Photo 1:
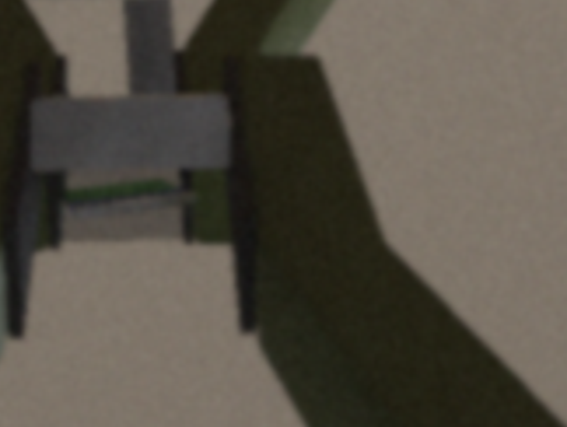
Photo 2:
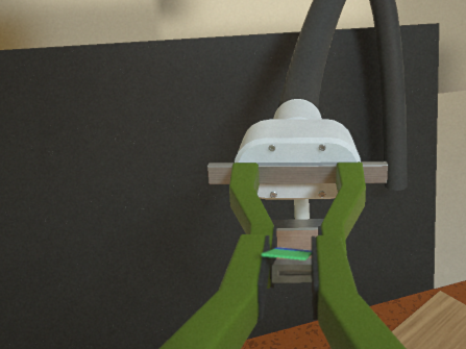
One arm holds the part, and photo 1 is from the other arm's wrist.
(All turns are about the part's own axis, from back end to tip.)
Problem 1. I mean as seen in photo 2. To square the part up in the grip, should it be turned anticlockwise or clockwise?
anticlockwise
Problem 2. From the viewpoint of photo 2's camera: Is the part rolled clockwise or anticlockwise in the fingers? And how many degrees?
clockwise, 4°
